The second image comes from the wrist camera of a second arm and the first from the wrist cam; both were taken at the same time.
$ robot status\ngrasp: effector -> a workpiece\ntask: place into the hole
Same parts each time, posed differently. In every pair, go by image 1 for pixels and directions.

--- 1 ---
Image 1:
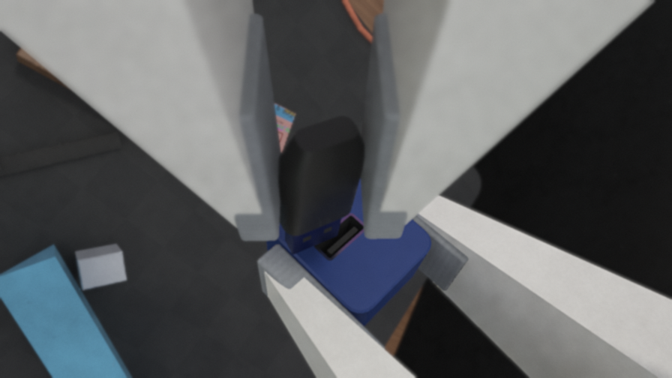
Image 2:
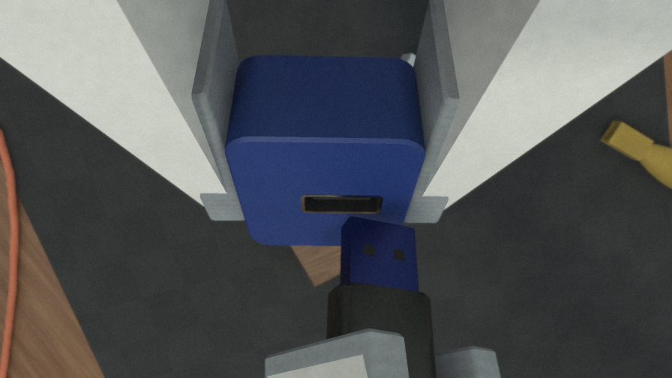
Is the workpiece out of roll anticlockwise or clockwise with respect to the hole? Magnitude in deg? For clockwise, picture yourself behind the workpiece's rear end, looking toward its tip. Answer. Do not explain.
clockwise, 17°

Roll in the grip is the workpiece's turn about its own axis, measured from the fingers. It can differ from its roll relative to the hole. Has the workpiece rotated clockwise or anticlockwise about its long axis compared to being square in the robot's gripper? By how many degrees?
anticlockwise, 27°
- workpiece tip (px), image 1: (311, 237)
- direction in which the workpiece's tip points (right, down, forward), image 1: [-0.11, 0.55, 0.83]

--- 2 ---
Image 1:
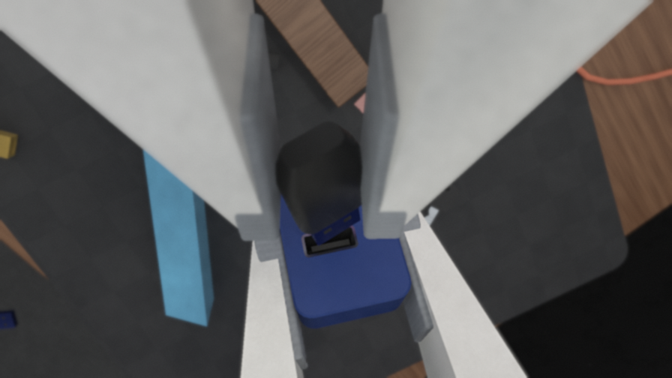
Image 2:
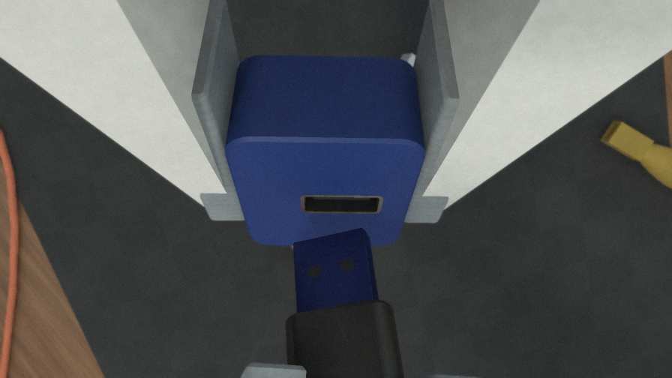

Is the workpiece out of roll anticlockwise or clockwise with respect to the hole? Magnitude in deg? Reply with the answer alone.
anticlockwise, 19°

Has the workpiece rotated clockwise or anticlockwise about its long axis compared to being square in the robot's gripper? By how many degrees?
anticlockwise, 30°
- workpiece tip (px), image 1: (335, 226)
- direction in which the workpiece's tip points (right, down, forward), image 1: [0.10, 0.42, 0.90]
